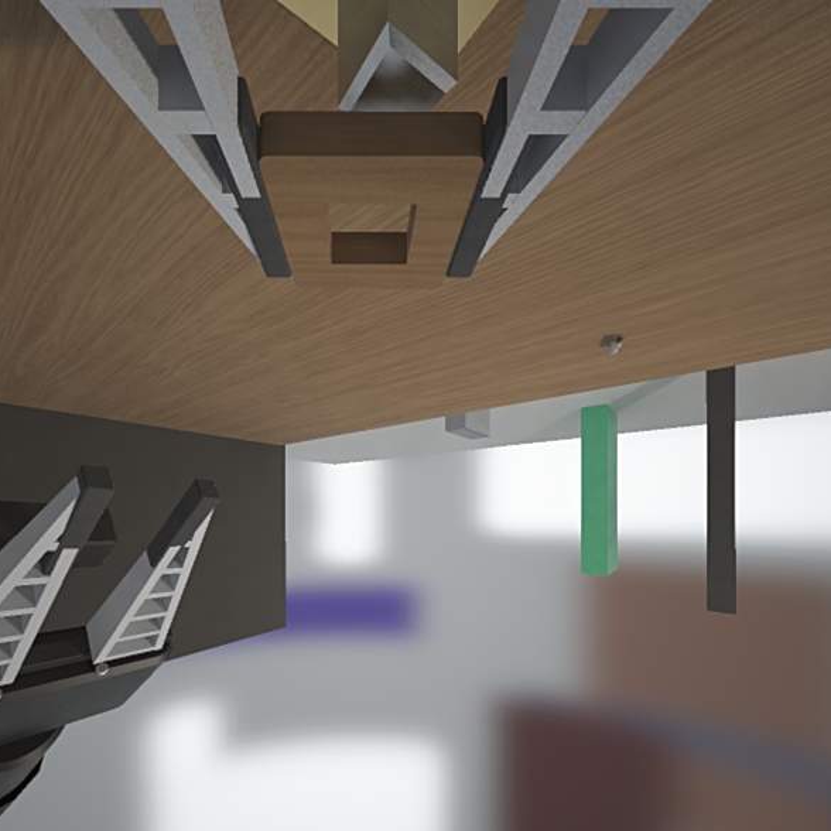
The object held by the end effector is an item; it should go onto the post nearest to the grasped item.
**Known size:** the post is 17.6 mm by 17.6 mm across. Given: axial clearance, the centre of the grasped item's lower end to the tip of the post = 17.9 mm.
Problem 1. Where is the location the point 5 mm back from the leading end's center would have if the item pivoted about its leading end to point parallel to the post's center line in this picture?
[369, 224]
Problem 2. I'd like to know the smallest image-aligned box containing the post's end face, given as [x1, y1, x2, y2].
[348, 46, 445, 148]
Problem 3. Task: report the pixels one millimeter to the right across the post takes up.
4.9
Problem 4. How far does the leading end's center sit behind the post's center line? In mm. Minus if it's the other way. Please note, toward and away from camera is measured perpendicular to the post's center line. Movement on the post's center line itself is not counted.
2.8
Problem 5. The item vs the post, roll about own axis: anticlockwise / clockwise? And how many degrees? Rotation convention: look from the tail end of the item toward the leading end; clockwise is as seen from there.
34° anticlockwise
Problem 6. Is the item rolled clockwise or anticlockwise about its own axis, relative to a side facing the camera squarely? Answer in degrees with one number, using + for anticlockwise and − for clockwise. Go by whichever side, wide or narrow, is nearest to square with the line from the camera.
-1
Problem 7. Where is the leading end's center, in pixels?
[369, 201]
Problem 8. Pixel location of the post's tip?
[396, 103]
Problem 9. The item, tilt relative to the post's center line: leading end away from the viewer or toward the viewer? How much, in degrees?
0°
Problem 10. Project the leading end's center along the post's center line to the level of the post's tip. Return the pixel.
[369, 118]
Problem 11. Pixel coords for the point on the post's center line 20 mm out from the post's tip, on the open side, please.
[396, 199]
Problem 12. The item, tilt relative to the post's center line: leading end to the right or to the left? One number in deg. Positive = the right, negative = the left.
0
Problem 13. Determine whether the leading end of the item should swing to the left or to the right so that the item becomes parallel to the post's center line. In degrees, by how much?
0°
